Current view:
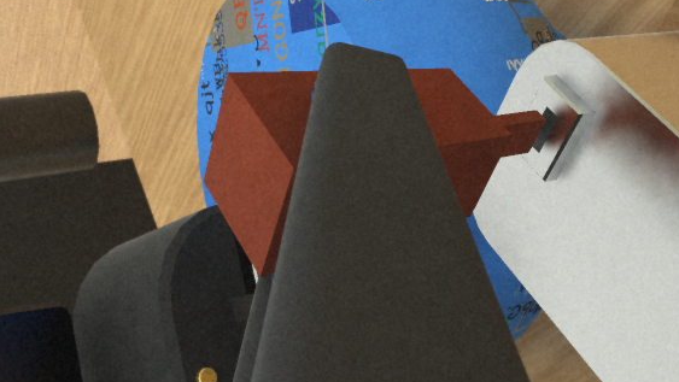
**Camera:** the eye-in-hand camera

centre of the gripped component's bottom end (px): x=533, y=131
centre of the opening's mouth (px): x=542, y=130
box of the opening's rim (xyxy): [528, 106, 558, 153]
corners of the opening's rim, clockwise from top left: x=546, y=106, x=558, y=117, x=539, y=153, x=528, y=141
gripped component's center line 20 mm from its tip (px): x=423, y=148
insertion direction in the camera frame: [0.84, -0.16, 0.53]
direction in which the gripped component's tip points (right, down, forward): [0.84, -0.16, 0.53]
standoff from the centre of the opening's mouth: 1.9 mm
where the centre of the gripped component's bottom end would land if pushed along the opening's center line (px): x=542, y=130
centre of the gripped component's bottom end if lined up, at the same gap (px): x=533, y=131
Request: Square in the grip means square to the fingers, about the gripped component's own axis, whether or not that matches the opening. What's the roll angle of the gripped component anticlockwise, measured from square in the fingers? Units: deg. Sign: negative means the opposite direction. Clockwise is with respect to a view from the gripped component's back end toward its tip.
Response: 0.0
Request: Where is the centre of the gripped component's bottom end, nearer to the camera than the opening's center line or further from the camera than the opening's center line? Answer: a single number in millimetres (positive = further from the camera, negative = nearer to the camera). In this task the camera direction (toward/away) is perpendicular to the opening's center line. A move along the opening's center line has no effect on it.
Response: 0.0
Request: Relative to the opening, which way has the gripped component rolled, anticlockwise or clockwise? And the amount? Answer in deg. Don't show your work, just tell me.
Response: 0.0°
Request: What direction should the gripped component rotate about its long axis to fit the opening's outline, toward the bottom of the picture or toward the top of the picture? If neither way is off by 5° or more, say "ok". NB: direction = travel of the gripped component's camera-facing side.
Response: ok
